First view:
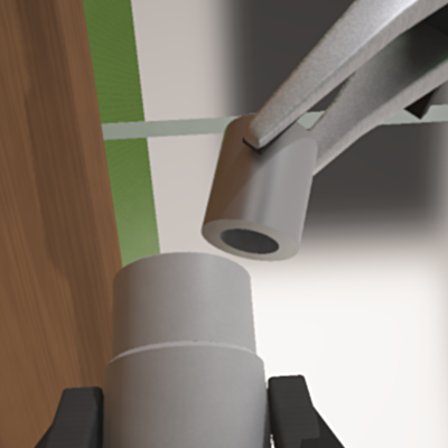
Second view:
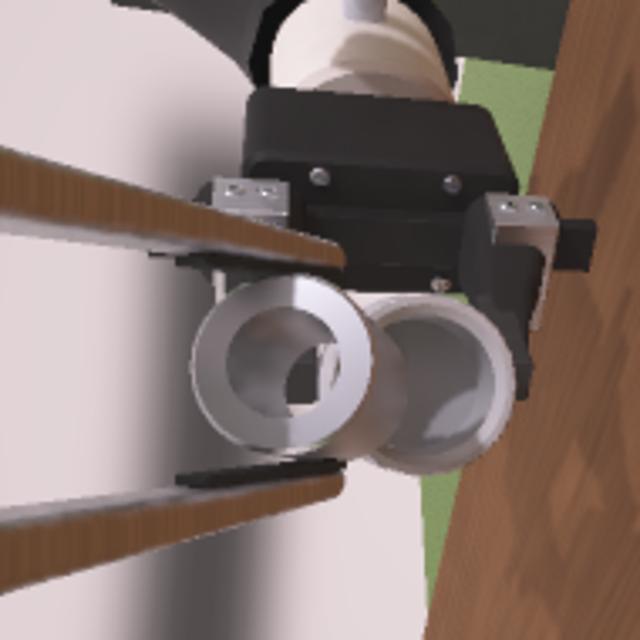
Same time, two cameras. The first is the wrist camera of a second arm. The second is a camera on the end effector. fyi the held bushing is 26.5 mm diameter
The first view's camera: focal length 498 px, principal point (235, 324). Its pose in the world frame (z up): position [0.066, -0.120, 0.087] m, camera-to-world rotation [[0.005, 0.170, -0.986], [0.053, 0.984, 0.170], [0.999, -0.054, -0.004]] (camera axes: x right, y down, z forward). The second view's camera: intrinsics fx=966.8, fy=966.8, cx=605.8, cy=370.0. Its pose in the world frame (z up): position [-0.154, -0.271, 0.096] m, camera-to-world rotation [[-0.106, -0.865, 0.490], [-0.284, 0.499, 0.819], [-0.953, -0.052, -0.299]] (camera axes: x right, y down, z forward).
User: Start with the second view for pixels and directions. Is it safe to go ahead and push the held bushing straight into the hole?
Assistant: Not yet. Swing the held bushing's rear end 15° to the right and 8° toward the bottom of the picture, pivoting on its leading end. Shift the held bushing 18.1 mm to the right. Then guide it straight in.
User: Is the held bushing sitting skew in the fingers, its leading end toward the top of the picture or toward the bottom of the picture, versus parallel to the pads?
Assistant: Down
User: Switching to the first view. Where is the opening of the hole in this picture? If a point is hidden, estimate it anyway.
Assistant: (182, 284)
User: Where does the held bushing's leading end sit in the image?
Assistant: (249, 242)
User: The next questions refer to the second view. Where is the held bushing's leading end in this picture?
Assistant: (332, 388)
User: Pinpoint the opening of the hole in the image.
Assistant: (427, 385)
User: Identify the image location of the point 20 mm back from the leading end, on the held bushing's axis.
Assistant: (302, 372)
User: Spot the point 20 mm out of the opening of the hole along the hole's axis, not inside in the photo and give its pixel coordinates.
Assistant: (443, 386)
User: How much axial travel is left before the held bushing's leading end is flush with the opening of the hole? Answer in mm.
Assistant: 11.5 mm
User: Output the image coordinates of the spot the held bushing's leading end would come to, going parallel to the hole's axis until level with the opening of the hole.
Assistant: (329, 387)
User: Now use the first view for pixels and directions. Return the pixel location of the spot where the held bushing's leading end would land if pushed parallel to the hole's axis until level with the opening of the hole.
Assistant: (252, 281)
